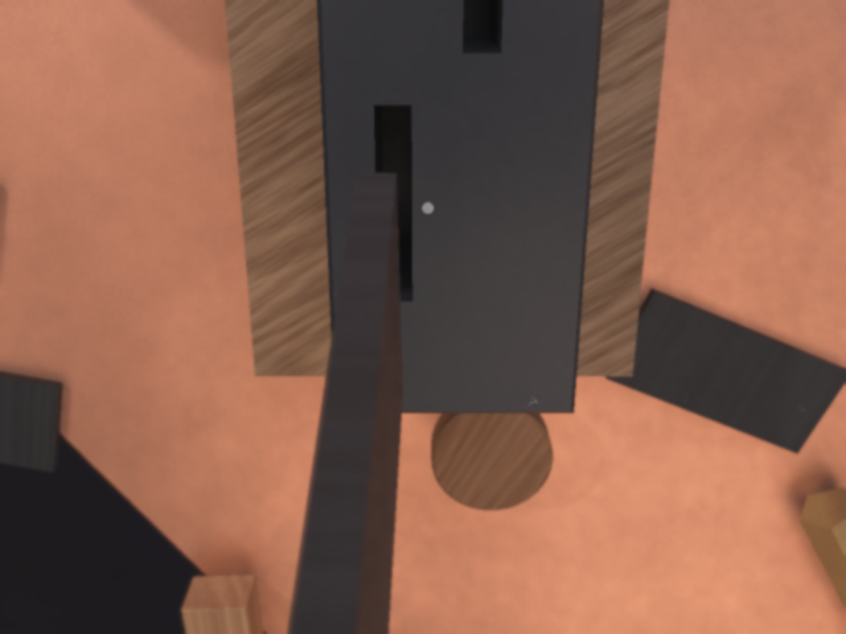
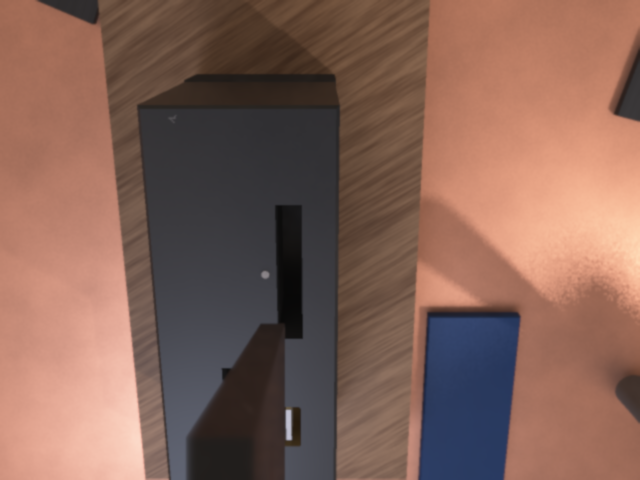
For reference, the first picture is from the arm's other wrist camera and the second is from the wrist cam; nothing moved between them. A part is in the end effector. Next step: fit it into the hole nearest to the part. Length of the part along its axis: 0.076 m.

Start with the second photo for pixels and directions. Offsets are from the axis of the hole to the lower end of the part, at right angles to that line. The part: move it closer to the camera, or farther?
Closer
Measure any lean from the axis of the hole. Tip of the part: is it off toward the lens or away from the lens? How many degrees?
Away from the lens, 20°
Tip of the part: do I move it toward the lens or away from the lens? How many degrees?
Toward the lens, 20°
